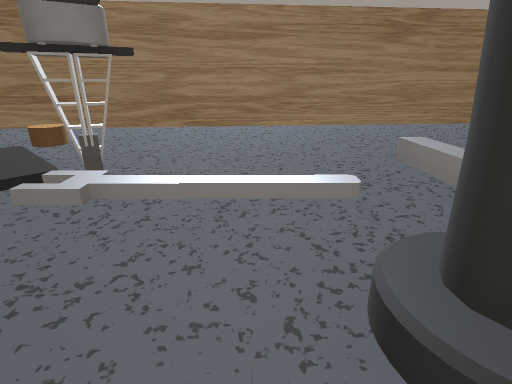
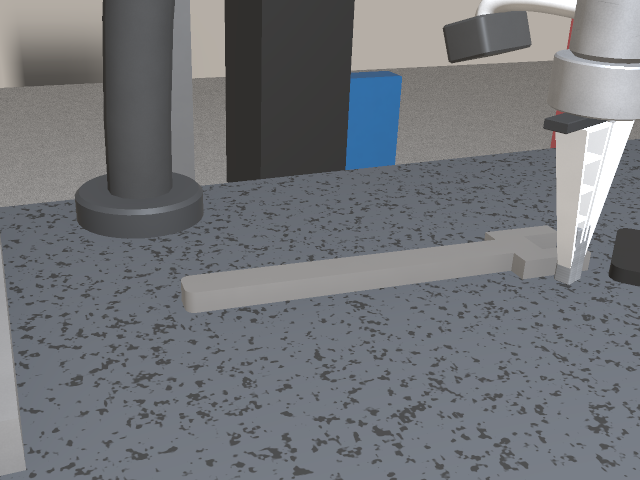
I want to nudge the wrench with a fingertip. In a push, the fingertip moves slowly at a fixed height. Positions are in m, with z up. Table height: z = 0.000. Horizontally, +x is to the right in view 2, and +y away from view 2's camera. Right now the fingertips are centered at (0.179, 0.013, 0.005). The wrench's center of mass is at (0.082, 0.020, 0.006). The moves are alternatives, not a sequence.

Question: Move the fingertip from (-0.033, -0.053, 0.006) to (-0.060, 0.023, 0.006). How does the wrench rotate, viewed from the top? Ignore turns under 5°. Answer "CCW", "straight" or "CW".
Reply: CW

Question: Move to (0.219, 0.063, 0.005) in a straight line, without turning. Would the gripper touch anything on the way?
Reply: Yes

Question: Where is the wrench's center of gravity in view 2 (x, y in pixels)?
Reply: (409, 266)

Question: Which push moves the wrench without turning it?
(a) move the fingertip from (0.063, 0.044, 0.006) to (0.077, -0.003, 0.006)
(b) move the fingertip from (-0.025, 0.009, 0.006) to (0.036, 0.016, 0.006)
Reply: (b)

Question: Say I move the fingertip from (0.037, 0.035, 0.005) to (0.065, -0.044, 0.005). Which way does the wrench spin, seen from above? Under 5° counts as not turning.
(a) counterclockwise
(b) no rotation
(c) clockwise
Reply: a

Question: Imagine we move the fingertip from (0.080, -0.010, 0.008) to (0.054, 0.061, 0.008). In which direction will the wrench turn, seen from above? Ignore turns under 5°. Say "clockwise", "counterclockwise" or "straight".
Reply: clockwise

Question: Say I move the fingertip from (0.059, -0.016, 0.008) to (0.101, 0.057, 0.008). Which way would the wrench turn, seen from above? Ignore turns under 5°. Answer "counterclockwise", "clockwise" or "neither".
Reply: neither

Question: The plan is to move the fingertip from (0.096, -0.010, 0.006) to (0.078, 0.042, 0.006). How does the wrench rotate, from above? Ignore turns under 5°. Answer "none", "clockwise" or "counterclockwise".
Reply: counterclockwise

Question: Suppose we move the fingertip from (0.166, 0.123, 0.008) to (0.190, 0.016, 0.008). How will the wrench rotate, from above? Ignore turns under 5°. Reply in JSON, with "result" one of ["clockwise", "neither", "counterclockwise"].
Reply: {"result": "clockwise"}

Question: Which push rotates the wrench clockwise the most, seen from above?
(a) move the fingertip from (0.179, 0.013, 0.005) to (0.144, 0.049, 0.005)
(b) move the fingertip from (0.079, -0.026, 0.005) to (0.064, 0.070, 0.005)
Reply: (b)

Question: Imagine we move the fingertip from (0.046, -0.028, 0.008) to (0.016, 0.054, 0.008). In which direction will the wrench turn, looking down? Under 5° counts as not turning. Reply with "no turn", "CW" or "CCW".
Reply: CW
